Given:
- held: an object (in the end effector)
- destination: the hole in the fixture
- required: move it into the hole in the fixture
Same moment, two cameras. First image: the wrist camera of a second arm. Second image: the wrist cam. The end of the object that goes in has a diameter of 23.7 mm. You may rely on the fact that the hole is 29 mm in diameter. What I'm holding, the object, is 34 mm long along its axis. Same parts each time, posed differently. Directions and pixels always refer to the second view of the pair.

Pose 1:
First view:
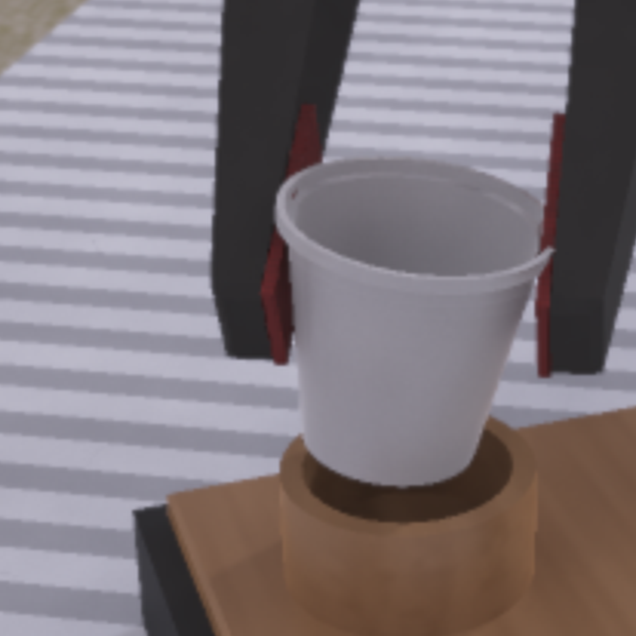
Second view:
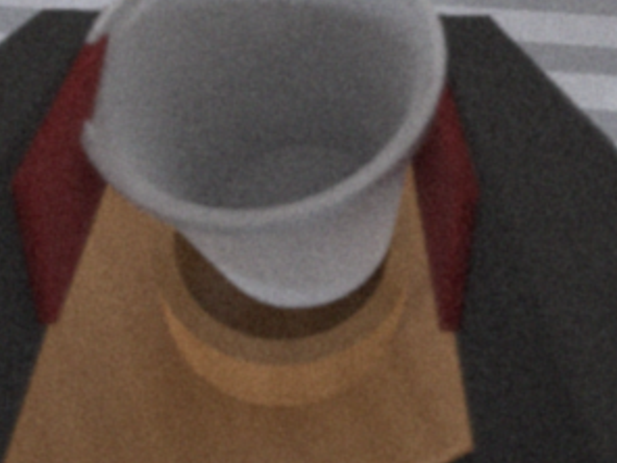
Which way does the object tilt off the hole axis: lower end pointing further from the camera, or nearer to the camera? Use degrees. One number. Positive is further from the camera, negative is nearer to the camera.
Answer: 0
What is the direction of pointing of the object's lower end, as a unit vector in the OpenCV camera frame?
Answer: [0.14, 0.60, 0.78]
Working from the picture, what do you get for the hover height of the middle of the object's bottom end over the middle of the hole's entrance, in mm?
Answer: 4.1

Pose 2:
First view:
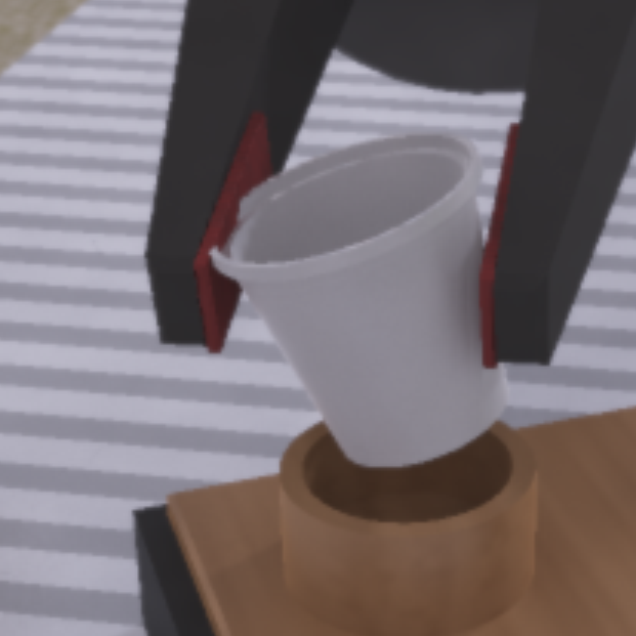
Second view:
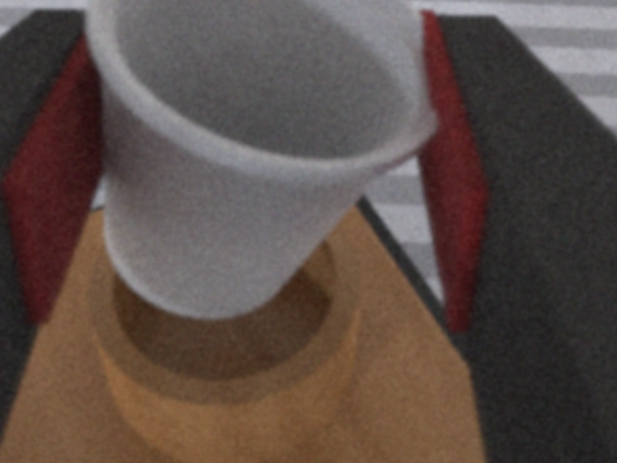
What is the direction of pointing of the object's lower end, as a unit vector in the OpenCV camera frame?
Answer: [-0.30, 0.72, 0.63]
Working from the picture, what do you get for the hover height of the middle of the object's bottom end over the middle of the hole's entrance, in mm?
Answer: 8.0

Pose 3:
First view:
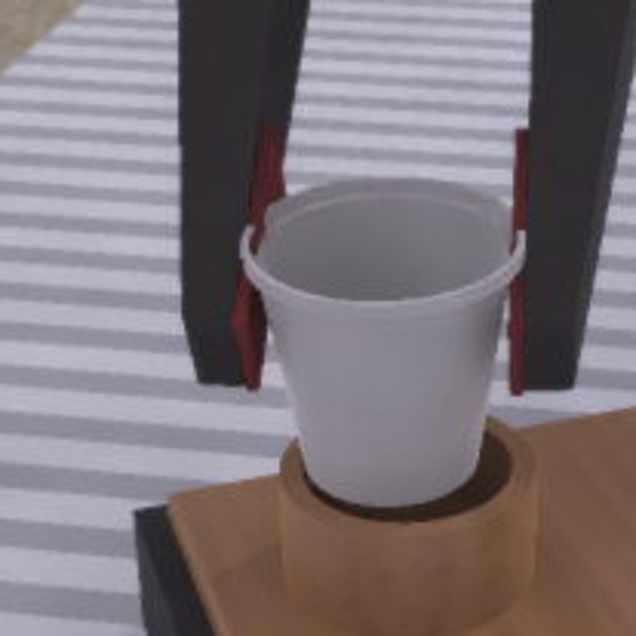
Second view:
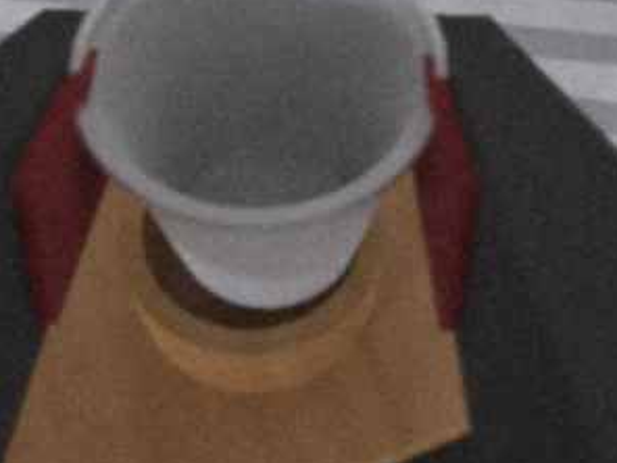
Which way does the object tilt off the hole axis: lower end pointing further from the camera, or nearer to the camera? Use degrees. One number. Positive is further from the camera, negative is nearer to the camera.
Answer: -2
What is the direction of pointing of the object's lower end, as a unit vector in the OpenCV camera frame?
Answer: [0.00, 0.61, 0.79]
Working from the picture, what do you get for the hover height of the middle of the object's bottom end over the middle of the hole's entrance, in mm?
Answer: 1.1

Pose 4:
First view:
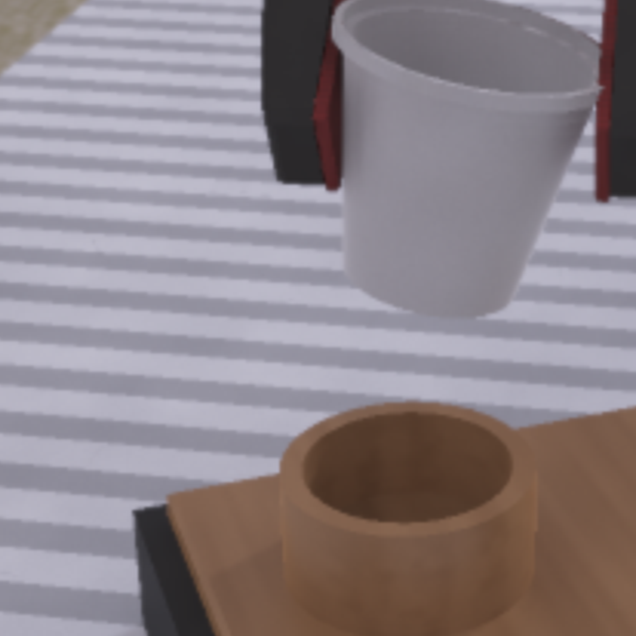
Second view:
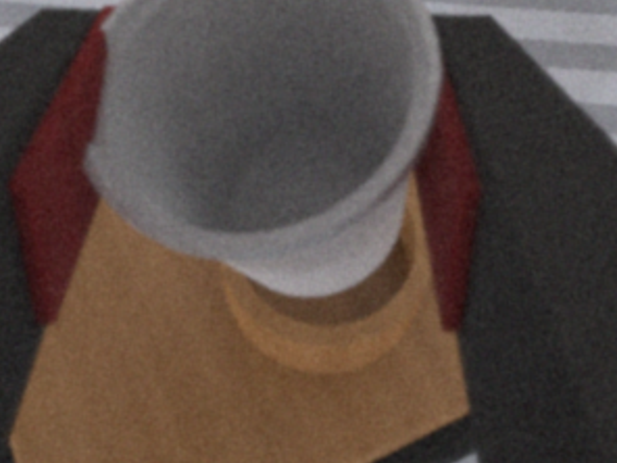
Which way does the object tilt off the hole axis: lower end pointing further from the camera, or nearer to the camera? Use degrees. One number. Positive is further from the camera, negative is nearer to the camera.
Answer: 2
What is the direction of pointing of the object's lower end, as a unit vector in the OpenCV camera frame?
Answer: [0.20, 0.52, 0.83]
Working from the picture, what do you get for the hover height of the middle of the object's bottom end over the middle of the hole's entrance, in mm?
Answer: 25.8

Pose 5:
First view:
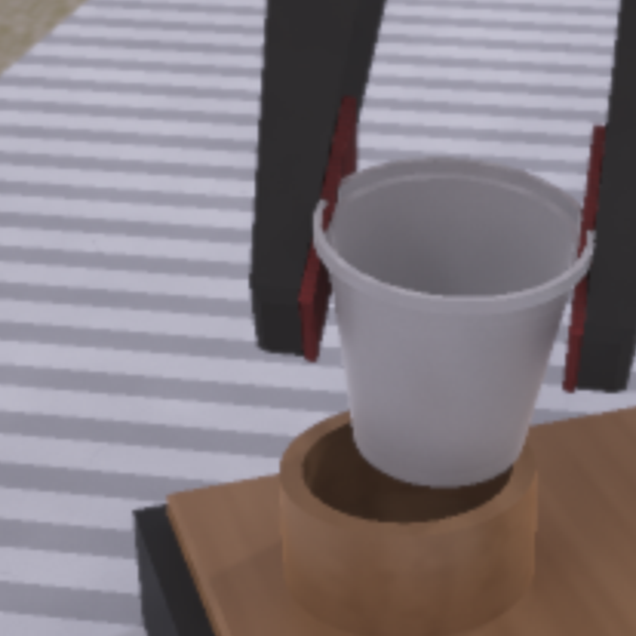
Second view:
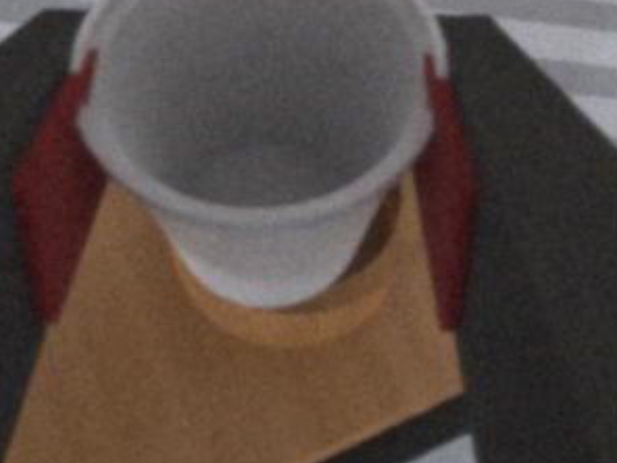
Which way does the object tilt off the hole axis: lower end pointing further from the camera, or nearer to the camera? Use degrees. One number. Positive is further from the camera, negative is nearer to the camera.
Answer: -5
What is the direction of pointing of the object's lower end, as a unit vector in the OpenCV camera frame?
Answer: [0.00, 0.61, 0.79]
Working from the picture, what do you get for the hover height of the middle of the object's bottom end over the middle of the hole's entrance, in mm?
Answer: 1.7

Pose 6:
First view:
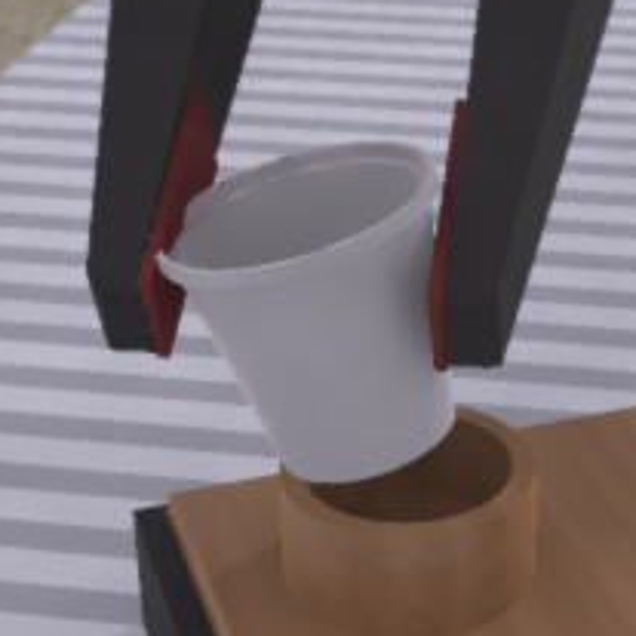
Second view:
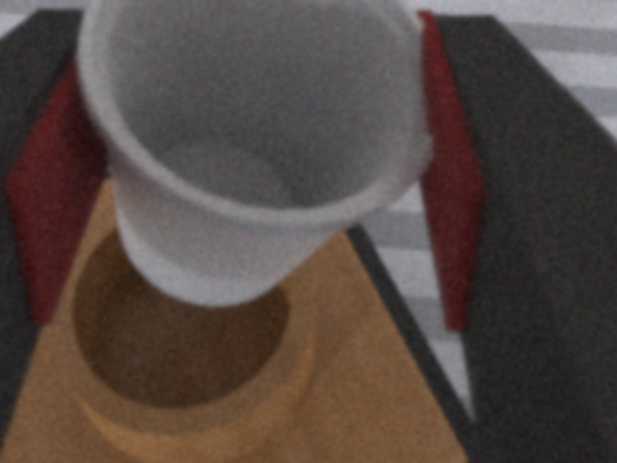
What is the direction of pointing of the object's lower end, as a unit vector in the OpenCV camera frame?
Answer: [-0.25, 0.60, 0.76]
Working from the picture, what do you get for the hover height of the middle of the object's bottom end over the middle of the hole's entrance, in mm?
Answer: 9.0
